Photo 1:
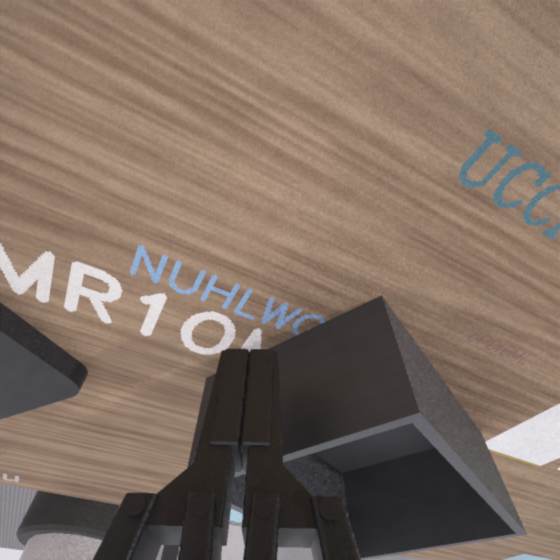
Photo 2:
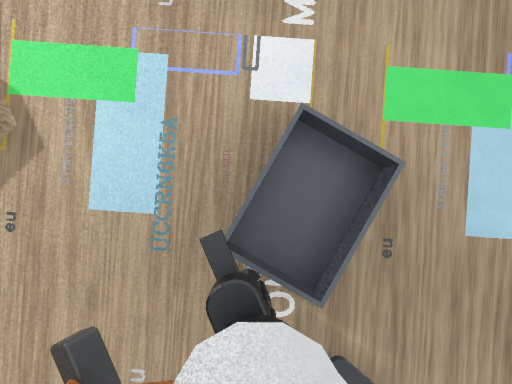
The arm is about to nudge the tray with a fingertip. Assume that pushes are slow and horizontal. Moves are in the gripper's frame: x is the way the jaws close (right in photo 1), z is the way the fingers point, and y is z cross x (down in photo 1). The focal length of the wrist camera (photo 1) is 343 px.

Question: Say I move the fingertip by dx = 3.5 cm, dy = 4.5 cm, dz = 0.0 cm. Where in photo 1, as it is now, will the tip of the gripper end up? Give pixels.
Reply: (334, 429)

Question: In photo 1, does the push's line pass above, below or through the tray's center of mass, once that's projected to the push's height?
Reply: Through it

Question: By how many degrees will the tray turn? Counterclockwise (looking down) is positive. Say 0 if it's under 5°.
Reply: 0
